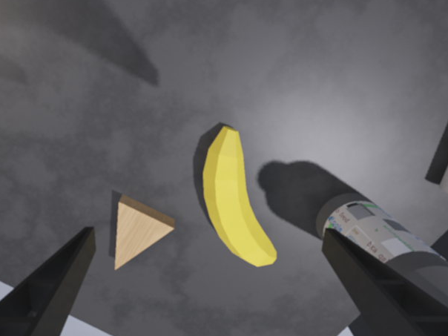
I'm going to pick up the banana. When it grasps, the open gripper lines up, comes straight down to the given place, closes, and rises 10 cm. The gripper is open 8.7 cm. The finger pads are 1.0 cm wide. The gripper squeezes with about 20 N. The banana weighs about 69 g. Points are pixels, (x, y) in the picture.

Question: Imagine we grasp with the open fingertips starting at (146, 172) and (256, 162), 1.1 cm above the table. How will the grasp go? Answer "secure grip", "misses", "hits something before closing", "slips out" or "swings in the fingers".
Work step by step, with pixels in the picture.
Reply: Way in: clear.
The fingers overlap it by 1.7 cm from their tips.
Width at the pads: 3.0 cm
Once gripped, the pads press on it about 10° from head-on.
Weight: about 69 g
Center of mass: (235, 208), 3.6 cm horizontally from the middle of where it's gripped
The pads can hold that.
Answer: secure grip
